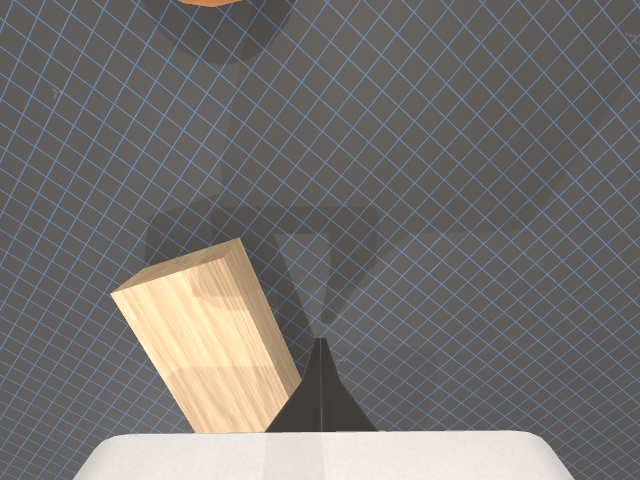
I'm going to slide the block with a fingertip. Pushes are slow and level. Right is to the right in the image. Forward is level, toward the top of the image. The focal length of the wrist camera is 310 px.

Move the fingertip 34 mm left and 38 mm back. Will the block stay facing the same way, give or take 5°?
No

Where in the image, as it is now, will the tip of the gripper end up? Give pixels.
[256, 402]

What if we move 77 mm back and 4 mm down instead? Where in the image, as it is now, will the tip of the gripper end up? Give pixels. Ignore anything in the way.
[320, 449]

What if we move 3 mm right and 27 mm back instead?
[325, 385]

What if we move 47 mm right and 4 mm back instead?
[415, 348]

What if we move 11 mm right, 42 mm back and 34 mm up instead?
[347, 475]
